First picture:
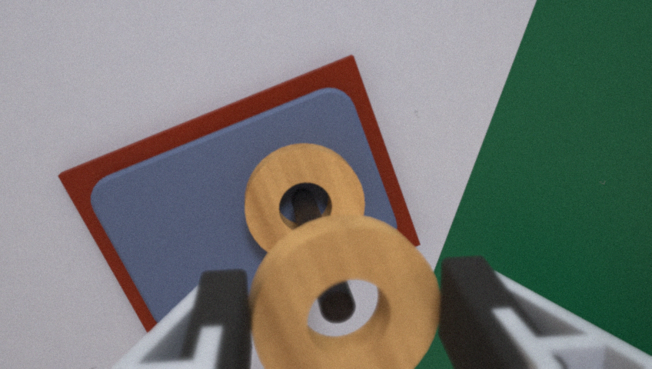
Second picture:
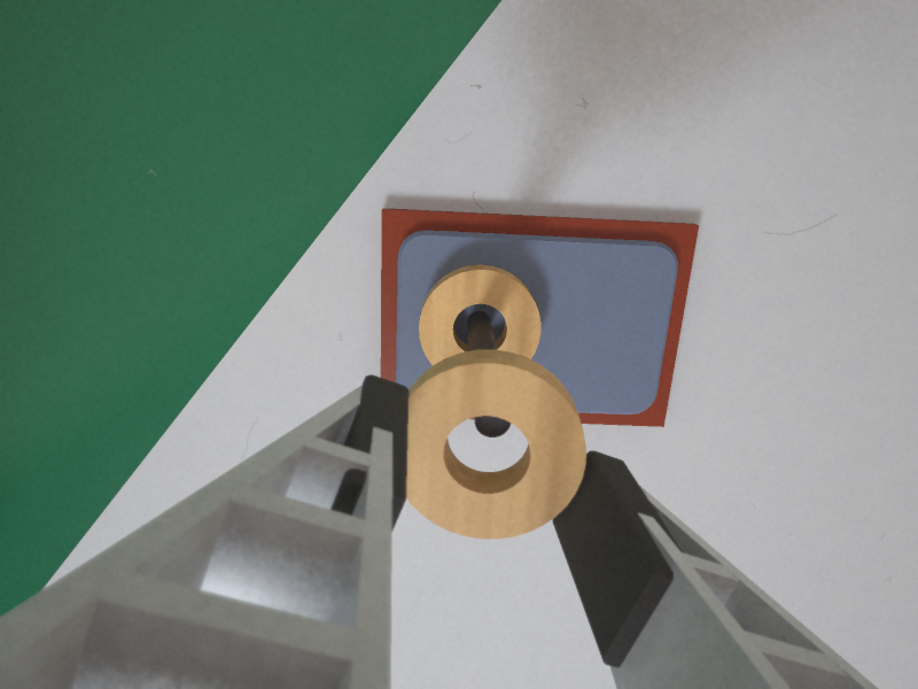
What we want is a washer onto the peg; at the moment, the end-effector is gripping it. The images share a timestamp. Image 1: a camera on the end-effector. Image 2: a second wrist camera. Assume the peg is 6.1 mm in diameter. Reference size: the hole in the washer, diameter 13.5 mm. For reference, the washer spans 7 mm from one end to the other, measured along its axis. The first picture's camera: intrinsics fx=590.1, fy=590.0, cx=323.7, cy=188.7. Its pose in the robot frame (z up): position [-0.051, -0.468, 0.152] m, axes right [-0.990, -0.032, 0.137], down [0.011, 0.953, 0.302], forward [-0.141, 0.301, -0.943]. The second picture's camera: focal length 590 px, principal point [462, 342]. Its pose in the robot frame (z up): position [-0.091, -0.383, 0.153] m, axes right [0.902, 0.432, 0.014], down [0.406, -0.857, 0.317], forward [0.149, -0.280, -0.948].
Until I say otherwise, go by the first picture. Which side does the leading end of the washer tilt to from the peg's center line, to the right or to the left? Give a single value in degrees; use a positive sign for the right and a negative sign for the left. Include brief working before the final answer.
Leading end at [339, 300]
10 mm back along its center line: [355, 329]
If it were straight, that would be at [350, 332]
The difference has a component of 5.8 px to the right
At about 6.65 px/mm, that's 5.8 / 6.65 = 0.9 mm
Its tail end leans asin(0.9 / 10) = 5° that way, so its leading end points to the left
Final answer: -5
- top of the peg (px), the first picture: [337, 307]
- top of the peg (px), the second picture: [492, 421]
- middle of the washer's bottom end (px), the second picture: [488, 435]
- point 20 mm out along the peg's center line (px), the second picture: [502, 487]
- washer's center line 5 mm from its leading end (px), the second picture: [487, 450]
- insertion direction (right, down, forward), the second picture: [-0.01, -0.32, 0.95]
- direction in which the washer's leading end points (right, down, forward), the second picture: [0.07, -0.31, 0.95]
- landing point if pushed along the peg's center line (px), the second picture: [487, 431]
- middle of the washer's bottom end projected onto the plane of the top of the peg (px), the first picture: [337, 296]
